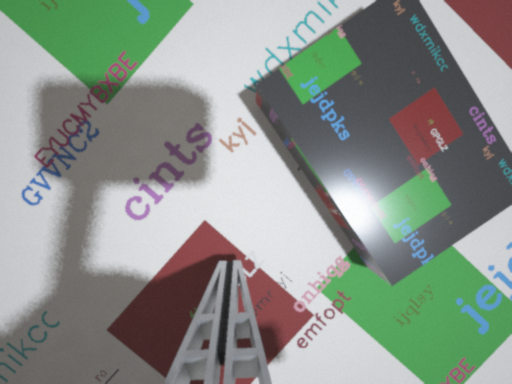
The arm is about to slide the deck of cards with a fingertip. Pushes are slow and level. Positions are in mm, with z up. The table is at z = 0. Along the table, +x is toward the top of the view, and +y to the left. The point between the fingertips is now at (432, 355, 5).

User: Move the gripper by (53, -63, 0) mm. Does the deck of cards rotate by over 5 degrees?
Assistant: No.
